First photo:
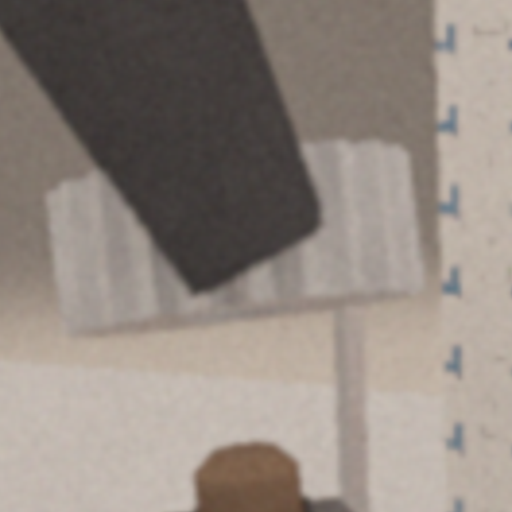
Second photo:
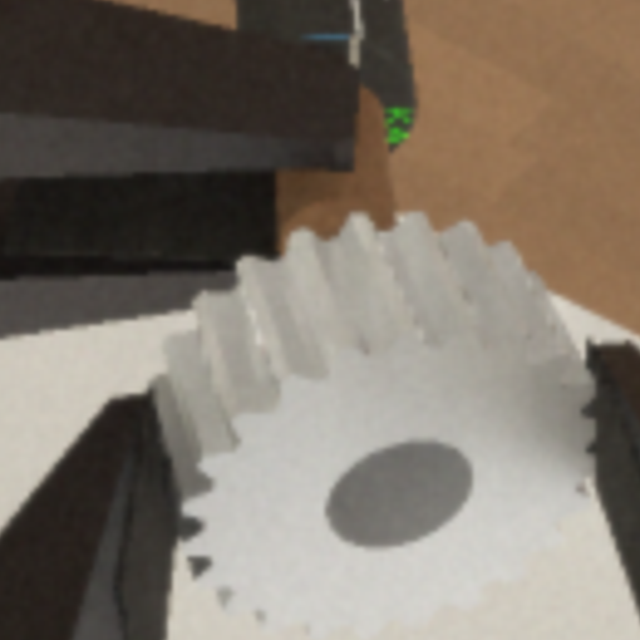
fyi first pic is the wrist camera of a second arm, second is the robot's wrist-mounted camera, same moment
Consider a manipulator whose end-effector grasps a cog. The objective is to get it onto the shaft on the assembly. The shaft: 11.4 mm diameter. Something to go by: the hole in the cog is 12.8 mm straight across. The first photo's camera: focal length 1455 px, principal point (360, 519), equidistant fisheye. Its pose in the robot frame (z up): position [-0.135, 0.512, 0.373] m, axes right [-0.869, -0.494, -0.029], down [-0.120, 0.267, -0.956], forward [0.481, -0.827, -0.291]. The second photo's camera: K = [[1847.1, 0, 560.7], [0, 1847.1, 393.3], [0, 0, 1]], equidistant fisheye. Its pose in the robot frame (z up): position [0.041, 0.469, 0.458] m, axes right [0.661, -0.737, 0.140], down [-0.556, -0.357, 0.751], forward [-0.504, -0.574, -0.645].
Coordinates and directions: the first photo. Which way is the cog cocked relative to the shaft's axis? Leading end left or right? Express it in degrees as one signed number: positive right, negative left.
1
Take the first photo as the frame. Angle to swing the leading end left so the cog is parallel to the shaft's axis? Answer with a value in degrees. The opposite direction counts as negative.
1
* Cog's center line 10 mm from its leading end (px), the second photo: (385, 458)
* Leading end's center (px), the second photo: (353, 378)
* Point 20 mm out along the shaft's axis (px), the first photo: (224, 259)
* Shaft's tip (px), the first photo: (244, 449)
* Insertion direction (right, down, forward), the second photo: [-0.15, -0.71, 0.68]
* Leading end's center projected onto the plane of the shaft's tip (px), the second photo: (342, 270)
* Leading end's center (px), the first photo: (244, 313)
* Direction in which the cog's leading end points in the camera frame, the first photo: [0.12, 0.99, 0.10]
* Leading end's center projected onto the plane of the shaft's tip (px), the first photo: (257, 447)
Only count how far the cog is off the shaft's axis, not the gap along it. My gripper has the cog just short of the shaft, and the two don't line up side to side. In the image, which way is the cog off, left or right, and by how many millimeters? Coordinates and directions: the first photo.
Right, 1.5 mm
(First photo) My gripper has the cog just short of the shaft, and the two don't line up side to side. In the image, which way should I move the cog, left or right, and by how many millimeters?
Left, 1.5 mm
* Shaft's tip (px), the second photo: (341, 259)
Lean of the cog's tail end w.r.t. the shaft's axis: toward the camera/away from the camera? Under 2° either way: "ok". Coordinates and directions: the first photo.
Away
